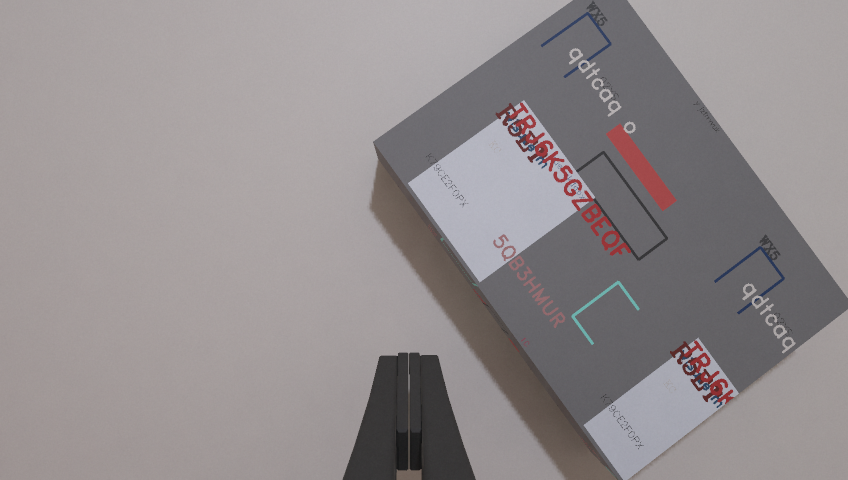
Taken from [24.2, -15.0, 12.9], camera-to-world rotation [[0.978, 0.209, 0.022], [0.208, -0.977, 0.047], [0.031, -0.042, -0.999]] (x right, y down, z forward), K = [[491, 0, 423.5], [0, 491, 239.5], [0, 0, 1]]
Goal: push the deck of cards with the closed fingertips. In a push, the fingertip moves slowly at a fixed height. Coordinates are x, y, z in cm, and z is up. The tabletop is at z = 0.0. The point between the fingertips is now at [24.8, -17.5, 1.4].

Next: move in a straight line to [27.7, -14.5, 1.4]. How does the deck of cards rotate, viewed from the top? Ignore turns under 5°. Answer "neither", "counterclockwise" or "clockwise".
neither

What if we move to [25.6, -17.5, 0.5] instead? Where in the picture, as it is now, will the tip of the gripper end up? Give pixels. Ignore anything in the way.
[441, 370]

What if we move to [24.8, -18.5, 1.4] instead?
[400, 411]

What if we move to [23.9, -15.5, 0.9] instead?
[393, 277]

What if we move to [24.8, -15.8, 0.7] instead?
[423, 296]
